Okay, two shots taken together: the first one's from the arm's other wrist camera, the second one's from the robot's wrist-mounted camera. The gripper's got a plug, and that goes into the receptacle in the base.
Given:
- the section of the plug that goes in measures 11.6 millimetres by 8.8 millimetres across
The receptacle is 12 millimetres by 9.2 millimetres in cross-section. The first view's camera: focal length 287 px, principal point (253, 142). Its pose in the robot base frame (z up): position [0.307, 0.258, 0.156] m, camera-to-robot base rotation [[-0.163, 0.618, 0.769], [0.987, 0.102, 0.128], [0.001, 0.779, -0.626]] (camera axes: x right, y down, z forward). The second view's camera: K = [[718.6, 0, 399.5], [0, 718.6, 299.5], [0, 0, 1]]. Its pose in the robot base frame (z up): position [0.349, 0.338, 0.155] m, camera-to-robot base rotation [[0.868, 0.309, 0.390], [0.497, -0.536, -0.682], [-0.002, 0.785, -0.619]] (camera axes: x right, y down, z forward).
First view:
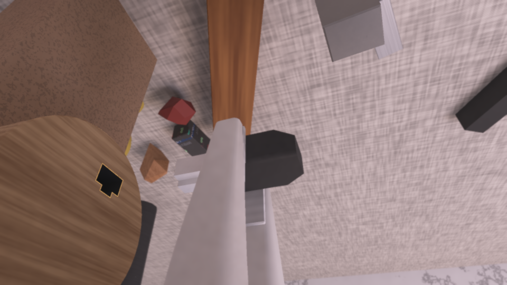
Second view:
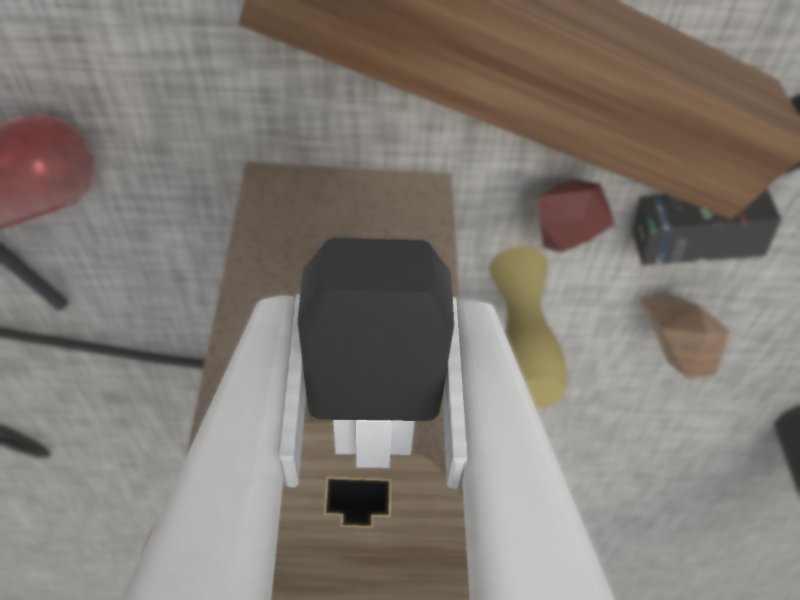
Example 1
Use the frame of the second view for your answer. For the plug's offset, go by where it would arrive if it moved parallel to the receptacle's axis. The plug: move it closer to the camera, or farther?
Farther
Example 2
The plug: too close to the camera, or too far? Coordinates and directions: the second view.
Too close
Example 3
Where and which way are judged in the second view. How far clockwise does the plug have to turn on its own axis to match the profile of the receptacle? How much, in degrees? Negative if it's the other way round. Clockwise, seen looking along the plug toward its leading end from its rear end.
0
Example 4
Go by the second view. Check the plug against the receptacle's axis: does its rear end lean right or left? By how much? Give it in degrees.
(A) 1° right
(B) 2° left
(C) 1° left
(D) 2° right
B
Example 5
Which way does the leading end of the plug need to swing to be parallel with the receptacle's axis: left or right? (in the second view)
Left
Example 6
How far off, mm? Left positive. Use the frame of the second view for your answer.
-1.8 mm
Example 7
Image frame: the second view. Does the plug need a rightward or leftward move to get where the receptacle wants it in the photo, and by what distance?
Leftward, 1.8 mm
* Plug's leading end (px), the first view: (183, 176)
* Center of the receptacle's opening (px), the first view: (110, 180)
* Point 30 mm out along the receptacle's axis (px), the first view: (182, 167)
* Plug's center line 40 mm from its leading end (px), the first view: (294, 155)
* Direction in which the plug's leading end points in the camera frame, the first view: [-0.95, 0.19, 0.24]
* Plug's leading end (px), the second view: (373, 435)
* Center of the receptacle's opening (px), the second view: (358, 496)
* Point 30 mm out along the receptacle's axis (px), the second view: (363, 421)
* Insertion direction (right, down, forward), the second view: [-0.07, 0.62, 0.78]
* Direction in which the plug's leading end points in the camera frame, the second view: [-0.04, 0.62, 0.79]
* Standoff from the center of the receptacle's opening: 29.7 mm
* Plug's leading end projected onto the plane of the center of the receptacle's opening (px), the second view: (366, 509)
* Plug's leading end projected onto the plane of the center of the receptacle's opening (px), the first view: (110, 188)
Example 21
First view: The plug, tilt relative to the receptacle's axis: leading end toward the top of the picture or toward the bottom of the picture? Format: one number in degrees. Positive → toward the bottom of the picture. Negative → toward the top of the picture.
1
